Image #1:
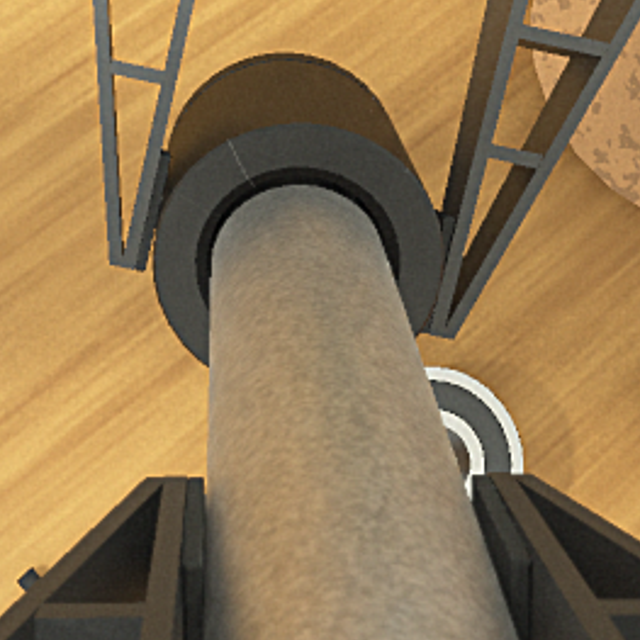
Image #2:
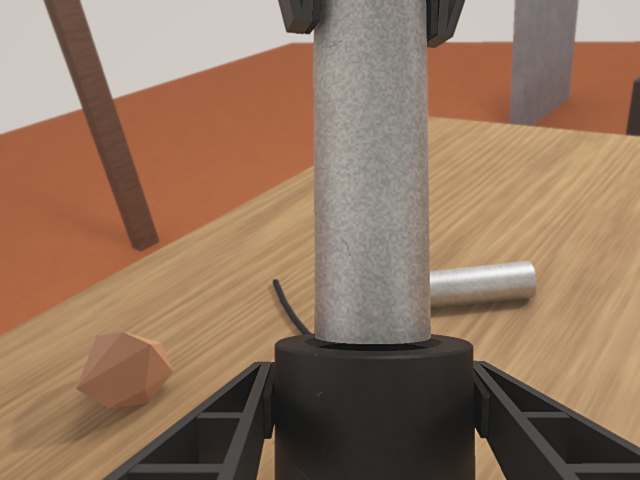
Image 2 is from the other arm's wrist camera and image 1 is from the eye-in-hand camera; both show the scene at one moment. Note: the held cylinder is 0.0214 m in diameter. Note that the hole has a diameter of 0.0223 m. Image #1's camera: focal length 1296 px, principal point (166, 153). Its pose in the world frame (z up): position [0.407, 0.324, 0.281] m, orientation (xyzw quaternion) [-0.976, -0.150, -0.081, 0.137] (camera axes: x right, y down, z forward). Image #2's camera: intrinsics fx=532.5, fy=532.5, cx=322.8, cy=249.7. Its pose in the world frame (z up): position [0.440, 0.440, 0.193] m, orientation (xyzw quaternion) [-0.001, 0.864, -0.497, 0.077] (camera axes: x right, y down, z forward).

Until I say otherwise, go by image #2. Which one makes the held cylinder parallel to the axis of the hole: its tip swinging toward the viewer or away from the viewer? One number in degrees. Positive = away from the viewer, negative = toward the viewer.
0
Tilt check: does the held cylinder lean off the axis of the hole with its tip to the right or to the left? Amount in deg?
0°
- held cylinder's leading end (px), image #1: (297, 267)
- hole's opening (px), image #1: (297, 264)
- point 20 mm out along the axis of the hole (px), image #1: (307, 330)
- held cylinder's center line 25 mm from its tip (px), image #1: (311, 353)
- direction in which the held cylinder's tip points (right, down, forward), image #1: [0.04, -0.28, 0.96]
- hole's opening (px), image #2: (372, 341)
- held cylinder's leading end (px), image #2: (372, 336)
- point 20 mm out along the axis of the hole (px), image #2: (371, 233)
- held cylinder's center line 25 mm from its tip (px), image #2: (371, 202)
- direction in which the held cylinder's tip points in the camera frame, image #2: [0.00, 1.00, -0.05]
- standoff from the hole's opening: 0.9 mm
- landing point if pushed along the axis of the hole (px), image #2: (372, 341)
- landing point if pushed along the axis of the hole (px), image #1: (297, 264)
